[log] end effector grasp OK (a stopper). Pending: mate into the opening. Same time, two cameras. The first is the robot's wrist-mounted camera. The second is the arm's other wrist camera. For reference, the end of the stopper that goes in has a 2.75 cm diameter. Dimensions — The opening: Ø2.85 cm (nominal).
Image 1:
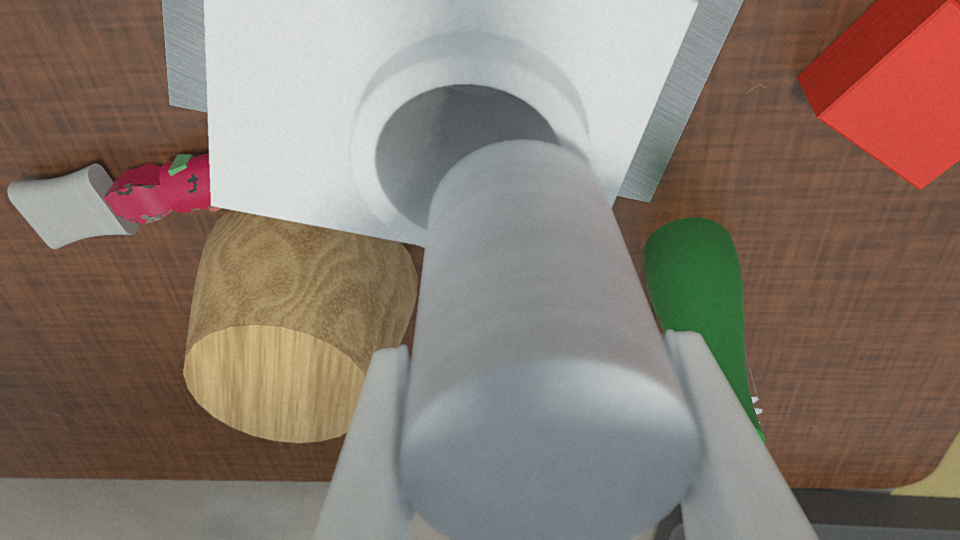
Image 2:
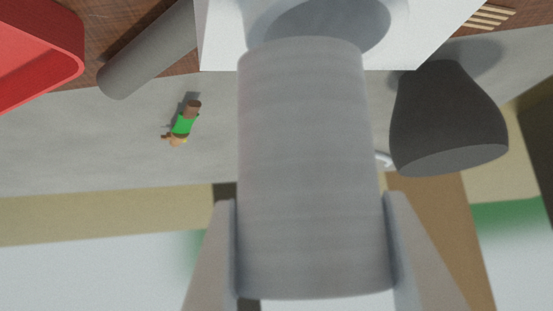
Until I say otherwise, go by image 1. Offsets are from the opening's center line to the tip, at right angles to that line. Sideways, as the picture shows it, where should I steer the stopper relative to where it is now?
Further left
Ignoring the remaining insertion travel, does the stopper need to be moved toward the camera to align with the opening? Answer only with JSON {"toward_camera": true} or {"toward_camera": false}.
{"toward_camera": true}
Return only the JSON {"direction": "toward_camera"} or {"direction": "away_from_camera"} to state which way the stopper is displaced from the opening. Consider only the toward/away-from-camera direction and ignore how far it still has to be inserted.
{"direction": "away_from_camera"}
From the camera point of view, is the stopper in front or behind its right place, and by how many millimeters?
Behind, 3.0 mm
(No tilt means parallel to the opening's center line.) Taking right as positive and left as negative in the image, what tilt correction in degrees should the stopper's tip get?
4°
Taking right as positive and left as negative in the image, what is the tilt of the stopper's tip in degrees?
-4°
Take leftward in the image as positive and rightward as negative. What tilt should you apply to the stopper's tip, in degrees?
-4°
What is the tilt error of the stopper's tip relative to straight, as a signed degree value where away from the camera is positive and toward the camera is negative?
+7°
